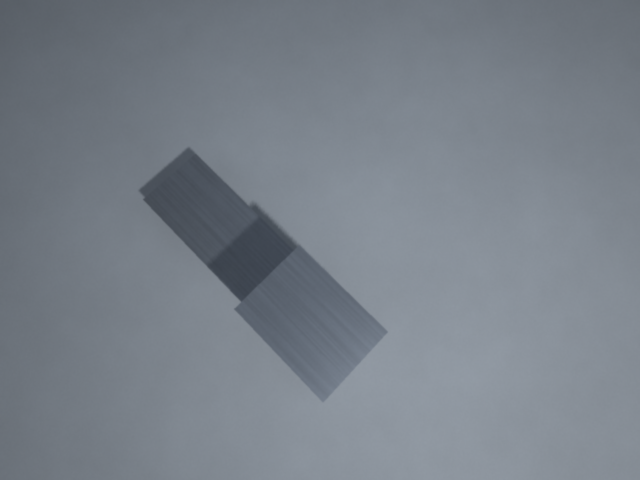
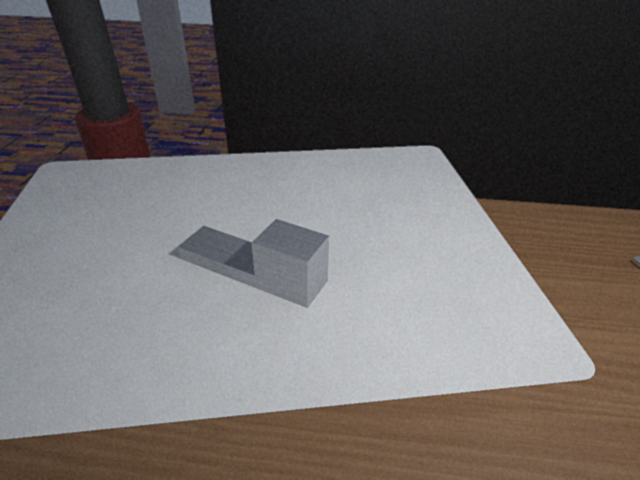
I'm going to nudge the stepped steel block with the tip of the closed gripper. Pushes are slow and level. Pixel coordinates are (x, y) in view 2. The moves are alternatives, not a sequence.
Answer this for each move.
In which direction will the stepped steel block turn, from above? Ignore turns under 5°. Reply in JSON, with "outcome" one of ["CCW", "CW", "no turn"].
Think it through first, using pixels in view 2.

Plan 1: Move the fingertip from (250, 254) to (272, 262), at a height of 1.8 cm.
Center of mass: (270, 260)
The line of the push goes through the center of mass.
That leaves almost no lever to turn it.
Answer: {"outcome": "no turn"}

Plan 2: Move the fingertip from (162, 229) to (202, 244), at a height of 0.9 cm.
Center of mass: (270, 260)
The line of the push goes through the center of mass.
That leaves almost no lever to turn it.
Answer: {"outcome": "no turn"}

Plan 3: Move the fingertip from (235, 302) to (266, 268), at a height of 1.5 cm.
Center of mass: (270, 260)
The line of the push goes through the center of mass.
That leaves almost no lever to turn it.
Answer: {"outcome": "no turn"}

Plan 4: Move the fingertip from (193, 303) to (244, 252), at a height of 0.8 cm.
Center of mass: (270, 260)
Looking along the push, its line passes 3.5 cm left of the center of mass.
Pushing on the left turns it clockwise.
Answer: {"outcome": "CW"}

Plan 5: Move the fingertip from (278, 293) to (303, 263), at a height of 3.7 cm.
Center of mass: (270, 260)
Looking along the push, its line passes 3.8 cm right of the center of mass.
Pushing on the right turns it counterclockwise.
Answer: {"outcome": "CCW"}

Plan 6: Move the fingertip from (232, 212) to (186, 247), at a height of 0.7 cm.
Center of mass: (270, 260)
Looking along the push, its line passes 9.0 cm right of the center of mass.
Pushing on the right turns it counterclockwise.
Answer: {"outcome": "CCW"}

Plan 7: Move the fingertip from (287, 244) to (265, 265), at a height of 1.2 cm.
Center of mass: (270, 260)
Looking along the push, its line passes 0.5 cm right of the center of mass.
Pushing on the right turns it counterclockwise.
Answer: {"outcome": "CCW"}

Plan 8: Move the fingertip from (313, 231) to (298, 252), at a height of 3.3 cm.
Center of mass: (270, 260)
Looking along the push, its line passes 2.6 cm left of the center of mass.
Pushing on the left turns it clockwise.
Answer: {"outcome": "CW"}
